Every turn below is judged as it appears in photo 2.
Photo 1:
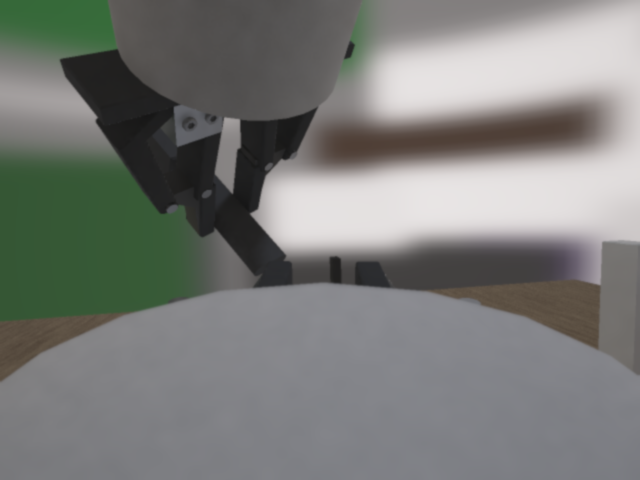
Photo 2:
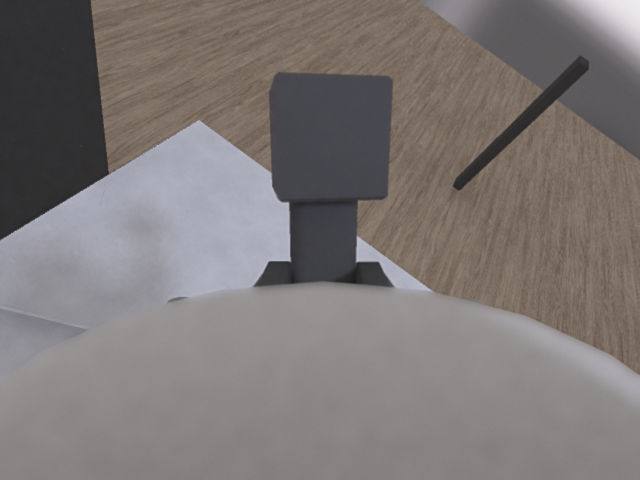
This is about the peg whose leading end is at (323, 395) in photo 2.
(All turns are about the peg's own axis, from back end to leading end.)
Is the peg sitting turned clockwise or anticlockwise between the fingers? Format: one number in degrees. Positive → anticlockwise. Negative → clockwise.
11
